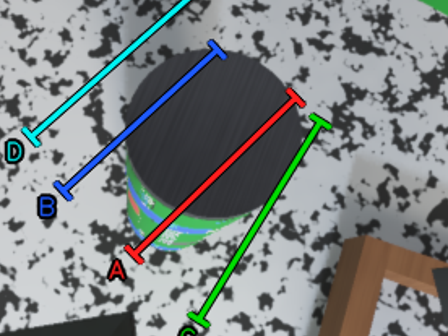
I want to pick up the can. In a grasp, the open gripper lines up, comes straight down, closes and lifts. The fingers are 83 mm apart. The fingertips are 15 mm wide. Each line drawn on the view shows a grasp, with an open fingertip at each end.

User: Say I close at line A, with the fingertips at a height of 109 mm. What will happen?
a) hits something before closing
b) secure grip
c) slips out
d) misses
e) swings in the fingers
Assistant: b
